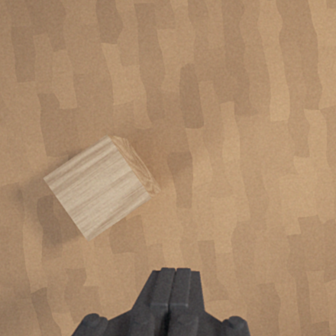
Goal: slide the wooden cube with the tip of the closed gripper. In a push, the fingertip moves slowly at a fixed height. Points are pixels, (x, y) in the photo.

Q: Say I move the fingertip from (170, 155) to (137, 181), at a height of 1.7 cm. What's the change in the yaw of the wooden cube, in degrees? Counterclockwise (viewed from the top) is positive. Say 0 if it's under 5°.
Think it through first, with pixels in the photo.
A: In the photo, it goes mostly left.
The center of mass is at (109, 184). Projected to the push's height, it's at (113, 183).
The push's line passes below the center of mass.
Pushing left, below the center of mass, turns it clockwise.
Answer: -18
